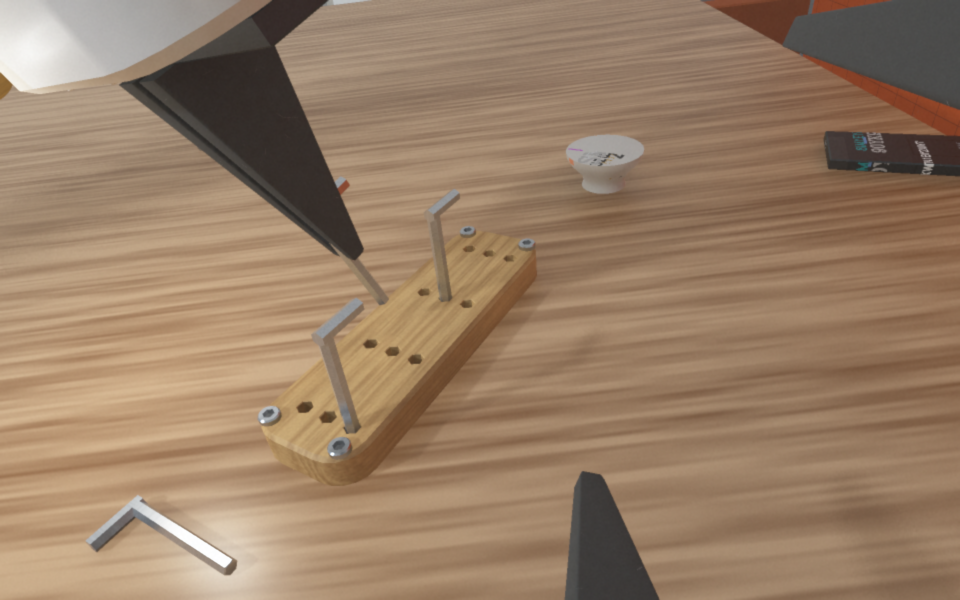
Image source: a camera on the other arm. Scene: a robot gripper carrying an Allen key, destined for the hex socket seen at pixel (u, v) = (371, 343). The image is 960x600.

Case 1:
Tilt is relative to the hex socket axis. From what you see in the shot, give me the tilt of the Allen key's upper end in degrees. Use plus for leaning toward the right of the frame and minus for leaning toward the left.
-21°
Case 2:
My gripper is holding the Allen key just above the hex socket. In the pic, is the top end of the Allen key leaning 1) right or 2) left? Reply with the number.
2
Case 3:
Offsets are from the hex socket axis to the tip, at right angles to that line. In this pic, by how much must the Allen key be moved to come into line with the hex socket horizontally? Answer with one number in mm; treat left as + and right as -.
+7.4 mm
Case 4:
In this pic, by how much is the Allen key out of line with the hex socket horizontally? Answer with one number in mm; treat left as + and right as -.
-7.4 mm
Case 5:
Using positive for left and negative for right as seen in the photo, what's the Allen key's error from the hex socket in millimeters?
-7.4 mm
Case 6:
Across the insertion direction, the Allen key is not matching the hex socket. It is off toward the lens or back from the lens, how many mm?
Back from the lens, 7.3 mm.
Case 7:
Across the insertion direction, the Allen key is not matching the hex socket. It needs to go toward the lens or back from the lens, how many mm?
Toward the lens, 7.3 mm.
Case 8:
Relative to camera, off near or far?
Far
